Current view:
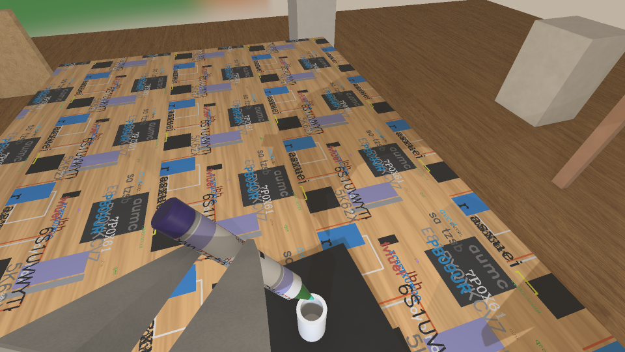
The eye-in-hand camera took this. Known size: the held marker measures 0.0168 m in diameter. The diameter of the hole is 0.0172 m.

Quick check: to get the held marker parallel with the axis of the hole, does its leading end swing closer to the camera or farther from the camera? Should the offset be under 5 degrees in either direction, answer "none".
none
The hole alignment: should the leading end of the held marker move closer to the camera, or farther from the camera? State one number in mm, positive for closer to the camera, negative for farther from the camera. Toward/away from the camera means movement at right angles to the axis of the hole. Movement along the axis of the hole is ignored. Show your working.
Leading end at (313, 299), hole at (311, 308)
Gap along the axis ≈ 10.6 mm
Pushed straight in, it lands at (313, 304)
Its miss has a component of 4.0 px farther from the camera
Scale that way ≈ 1.37 px/mm
Offset = 4.0 / 1.37 = 2.9 mm
Answer: 2.9
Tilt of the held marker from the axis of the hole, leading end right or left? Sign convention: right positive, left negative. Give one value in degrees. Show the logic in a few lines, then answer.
Leading end at (313, 299)
50 mm back along its center line: (268, 273)
If it were straight, that would be at (313, 265)
The difference has a component of 45.3 px left
At about 1.62 px/mm, that's 45.3 / 1.62 = 28.0 mm
Its top leans asin(28.0 / 50) = 34° that way, so its leading end points right
Answer: 34
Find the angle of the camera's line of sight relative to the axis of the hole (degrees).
20 degrees
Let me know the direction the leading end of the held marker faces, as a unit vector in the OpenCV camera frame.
[0.56, 0.58, 0.59]
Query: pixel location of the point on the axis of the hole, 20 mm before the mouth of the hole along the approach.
(311, 297)
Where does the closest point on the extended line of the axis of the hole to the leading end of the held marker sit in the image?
(311, 303)
